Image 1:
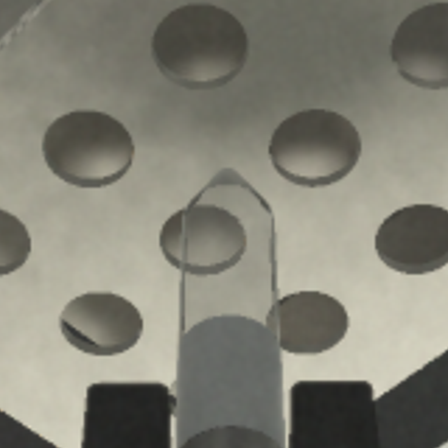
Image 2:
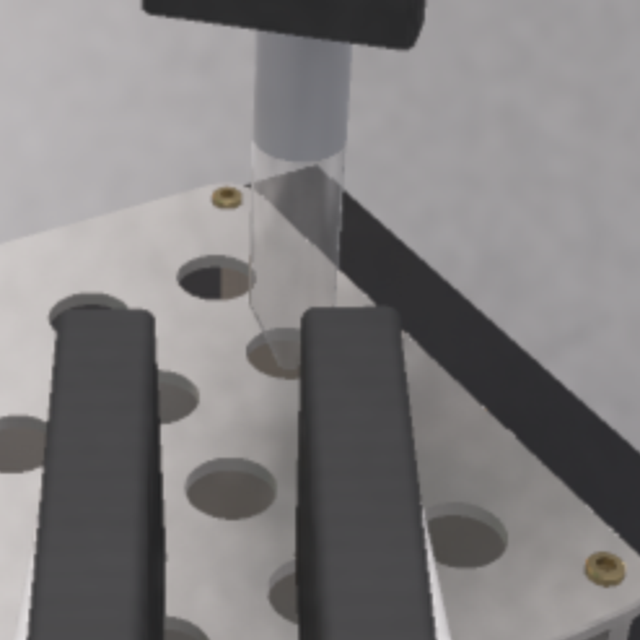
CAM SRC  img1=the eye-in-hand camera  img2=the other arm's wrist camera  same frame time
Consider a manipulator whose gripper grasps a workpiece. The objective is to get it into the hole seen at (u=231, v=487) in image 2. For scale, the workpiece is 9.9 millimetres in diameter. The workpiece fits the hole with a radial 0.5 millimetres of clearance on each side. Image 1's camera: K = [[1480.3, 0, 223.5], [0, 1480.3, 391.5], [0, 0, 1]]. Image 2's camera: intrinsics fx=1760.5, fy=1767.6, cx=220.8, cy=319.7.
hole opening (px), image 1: (315, 148)
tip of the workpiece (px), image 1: (227, 176)
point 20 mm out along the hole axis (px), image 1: (324, 251)
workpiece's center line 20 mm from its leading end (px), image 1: (228, 289)
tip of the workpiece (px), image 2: (288, 363)
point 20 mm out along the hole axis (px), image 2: (234, 350)
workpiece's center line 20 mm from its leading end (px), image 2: (295, 218)
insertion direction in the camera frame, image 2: [-0.02, 0.81, 0.59]
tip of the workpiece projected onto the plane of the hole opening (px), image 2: (285, 438)
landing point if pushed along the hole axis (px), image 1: (227, 121)

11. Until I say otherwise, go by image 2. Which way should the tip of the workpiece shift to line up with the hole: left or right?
left

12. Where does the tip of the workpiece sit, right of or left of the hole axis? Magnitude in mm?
6 mm right

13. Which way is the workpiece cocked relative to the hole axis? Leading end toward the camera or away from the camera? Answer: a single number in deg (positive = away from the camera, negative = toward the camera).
0

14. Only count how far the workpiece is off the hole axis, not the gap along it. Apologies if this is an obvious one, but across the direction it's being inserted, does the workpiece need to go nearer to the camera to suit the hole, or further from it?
nearer

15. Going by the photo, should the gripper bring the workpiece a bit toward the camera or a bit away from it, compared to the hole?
A bit toward the camera, 9 mm.

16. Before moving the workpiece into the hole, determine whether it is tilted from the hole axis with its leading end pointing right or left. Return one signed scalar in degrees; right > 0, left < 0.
0
